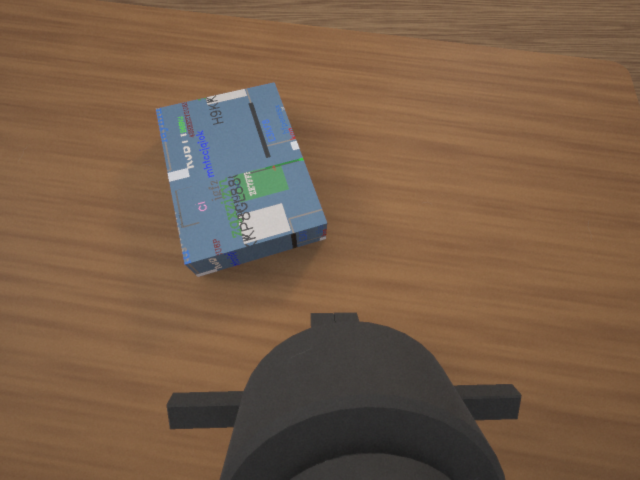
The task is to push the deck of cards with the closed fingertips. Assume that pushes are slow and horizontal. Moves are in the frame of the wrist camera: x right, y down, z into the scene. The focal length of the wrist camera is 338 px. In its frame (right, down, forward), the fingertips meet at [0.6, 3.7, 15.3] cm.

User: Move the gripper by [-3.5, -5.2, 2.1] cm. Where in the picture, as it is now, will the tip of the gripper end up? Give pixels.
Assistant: [263, 211]

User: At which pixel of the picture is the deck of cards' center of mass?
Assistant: [239, 172]

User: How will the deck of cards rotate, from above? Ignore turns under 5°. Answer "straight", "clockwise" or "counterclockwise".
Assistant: straight
